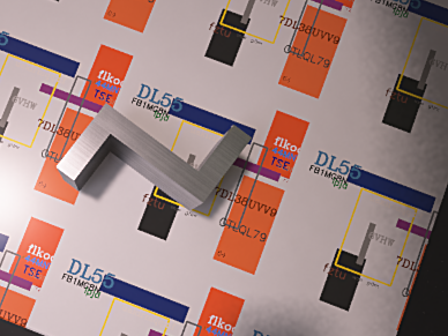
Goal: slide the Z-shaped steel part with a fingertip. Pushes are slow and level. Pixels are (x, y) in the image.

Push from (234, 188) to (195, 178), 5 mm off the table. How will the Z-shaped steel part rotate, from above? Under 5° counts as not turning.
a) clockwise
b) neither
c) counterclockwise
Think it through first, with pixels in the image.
In the image, it goes mostly left.
The center of mass is at (150, 160). Projected to the push's height, it's at (148, 165).
The push's line passes through the center of mass.
Pushing left, through the center of mass, slides it with almost no turn.
Answer: b
